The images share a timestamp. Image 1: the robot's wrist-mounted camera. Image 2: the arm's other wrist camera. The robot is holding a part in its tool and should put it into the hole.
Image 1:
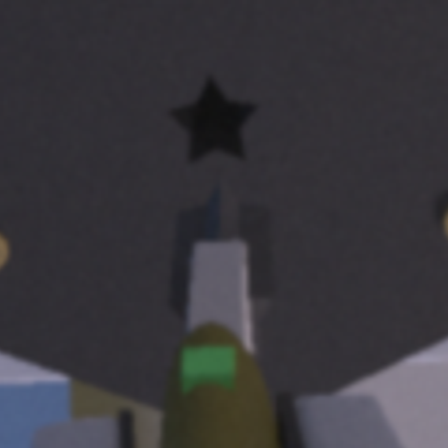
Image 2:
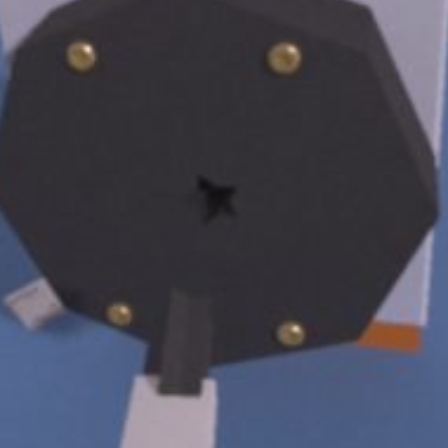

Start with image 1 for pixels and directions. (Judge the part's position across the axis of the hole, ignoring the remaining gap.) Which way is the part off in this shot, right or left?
It's off to the right.

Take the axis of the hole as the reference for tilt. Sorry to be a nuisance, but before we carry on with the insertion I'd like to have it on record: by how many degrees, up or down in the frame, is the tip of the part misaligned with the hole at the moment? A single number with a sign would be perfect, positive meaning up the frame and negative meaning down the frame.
+6°

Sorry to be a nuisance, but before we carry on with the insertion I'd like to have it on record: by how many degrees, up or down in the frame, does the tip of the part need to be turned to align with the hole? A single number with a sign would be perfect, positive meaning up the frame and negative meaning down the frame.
-6°

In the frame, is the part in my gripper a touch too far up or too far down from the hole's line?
down

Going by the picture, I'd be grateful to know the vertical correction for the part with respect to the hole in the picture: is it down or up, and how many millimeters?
Up, 1.6 mm

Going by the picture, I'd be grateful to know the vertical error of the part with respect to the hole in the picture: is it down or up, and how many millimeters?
Down, 1.6 mm
